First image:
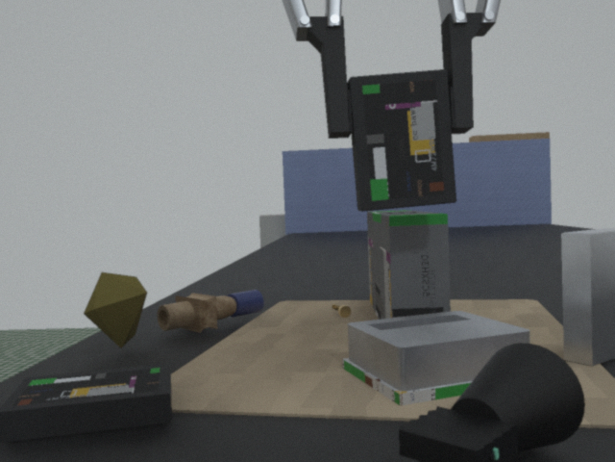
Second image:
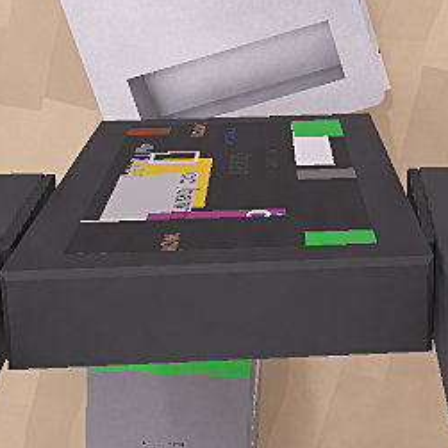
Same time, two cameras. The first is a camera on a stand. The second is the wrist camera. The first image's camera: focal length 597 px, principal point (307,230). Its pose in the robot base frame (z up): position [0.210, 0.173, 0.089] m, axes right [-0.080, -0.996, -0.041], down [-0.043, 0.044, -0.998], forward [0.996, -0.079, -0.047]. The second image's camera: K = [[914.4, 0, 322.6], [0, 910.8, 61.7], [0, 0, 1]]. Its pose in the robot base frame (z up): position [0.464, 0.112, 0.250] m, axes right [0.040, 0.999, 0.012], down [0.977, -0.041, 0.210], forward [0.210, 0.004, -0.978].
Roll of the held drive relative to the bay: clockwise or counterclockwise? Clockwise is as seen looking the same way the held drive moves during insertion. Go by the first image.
Clockwise

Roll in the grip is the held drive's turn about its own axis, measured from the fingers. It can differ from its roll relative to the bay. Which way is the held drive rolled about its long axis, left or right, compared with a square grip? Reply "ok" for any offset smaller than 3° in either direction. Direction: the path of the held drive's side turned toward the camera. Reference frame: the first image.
ok

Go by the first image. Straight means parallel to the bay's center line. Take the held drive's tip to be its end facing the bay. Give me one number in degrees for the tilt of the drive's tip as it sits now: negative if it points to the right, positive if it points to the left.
-2.7°

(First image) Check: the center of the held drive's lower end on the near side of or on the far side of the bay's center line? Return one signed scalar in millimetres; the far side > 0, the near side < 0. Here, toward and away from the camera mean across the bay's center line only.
-2.0

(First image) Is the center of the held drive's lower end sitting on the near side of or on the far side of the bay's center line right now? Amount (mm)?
2.0 mm to the near side

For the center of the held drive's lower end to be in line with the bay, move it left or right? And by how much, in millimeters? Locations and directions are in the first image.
4.9 mm right

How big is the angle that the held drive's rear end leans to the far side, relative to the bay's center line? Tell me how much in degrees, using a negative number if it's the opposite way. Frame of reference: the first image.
-1.4
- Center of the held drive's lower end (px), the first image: (406,207)
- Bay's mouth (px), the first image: (419,322)
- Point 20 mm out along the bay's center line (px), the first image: (418,284)
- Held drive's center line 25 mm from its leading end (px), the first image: (402,158)
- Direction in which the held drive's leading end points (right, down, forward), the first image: [0.09, 0.99, 0.06]
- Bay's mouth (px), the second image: (236,78)
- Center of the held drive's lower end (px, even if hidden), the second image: (237,147)
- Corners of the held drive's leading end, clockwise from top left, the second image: (106,123), (364,116), (365,170), (110,178)
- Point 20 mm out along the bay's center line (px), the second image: (229,98)
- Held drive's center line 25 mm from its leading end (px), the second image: (233,191)
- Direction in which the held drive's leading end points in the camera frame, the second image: [-0.06, -0.20, 0.98]
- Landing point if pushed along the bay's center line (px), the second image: (256,75)
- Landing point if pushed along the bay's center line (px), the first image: (410,322)

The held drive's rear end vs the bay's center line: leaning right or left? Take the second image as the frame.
Right

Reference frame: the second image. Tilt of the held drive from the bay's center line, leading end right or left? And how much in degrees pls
2.9° left
